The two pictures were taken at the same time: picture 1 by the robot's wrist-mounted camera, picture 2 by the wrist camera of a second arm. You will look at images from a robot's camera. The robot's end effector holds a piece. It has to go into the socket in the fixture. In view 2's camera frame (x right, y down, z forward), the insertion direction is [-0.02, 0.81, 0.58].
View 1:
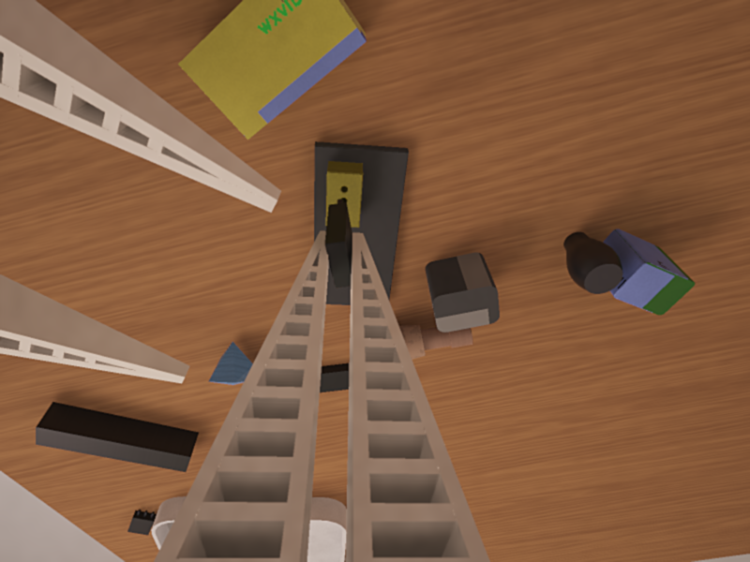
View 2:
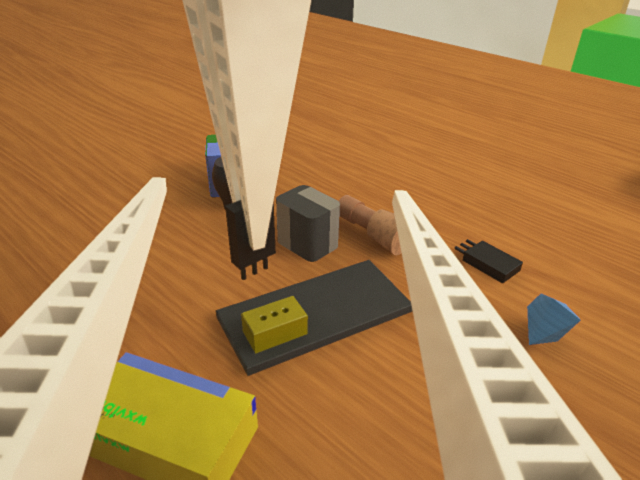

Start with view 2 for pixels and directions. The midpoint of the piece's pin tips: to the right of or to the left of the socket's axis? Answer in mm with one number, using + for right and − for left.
-7
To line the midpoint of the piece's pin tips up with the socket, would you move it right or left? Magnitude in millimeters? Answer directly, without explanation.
7 mm right
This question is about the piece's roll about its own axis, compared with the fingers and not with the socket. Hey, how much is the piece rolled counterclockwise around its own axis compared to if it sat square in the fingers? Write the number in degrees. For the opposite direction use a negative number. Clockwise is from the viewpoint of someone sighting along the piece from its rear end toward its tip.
12
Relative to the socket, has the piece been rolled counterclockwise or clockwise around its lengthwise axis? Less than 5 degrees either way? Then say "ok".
Counterclockwise
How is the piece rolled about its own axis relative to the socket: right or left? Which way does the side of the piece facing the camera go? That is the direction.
Right
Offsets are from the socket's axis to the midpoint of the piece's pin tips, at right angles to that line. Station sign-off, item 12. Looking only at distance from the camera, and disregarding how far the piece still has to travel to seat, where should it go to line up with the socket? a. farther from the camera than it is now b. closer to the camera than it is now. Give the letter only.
a
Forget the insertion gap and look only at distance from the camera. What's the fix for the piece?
Move it away from the camera.
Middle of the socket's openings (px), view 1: (343,201)
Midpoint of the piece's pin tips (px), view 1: (342,214)
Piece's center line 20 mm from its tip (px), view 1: (340,243)
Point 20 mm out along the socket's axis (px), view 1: (342,225)
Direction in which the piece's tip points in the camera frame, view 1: [-0.04, -0.60, 0.80]
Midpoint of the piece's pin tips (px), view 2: (254,273)
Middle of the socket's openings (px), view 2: (274,313)
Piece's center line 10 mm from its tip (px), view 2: (253,252)
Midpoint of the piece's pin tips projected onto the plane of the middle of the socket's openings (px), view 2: (258,320)
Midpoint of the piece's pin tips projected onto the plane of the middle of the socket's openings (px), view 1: (343,184)
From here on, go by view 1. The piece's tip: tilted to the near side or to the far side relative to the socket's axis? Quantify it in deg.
0 degrees
